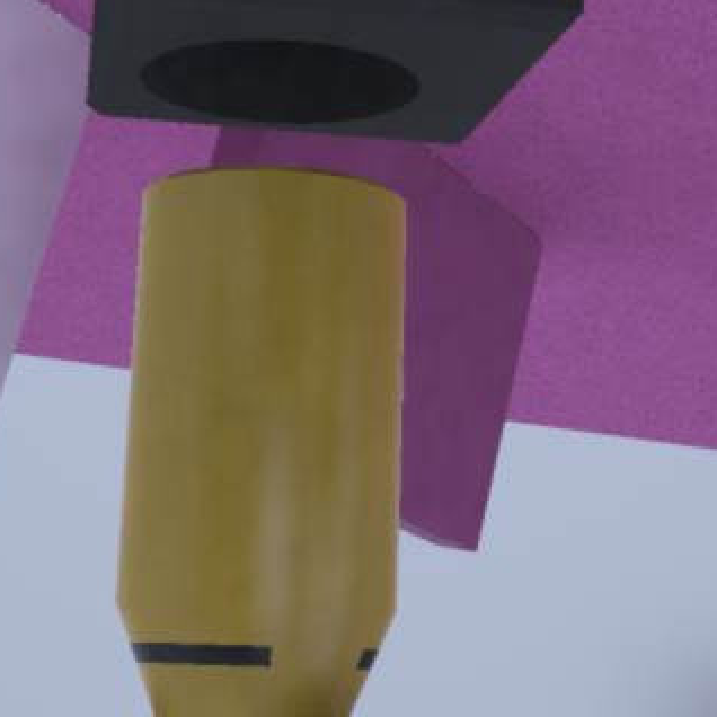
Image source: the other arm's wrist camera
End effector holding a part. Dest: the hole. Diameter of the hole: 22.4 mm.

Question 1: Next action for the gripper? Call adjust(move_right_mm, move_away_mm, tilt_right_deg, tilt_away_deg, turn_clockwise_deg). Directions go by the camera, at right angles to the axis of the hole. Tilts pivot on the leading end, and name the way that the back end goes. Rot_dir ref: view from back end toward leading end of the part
adjust(0.0, 0.0, 0, 0, 0)
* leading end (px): x=275, y=197
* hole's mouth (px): x=280, y=84
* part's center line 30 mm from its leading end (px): x=256, y=595
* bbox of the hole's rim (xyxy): [140, 39, 419, 123]
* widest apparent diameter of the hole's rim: 280 px
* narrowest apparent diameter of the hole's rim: 83 px
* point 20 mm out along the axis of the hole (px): x=268, y=334
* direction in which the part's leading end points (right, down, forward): [0.03, -0.95, 0.31]
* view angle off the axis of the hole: 72.8 deg
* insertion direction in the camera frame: [0.03, -0.95, 0.31]
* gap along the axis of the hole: 9.2 mm
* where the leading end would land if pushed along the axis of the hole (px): x=280, y=84
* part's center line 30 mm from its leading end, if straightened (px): x=256, y=595
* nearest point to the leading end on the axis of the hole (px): x=275, y=197
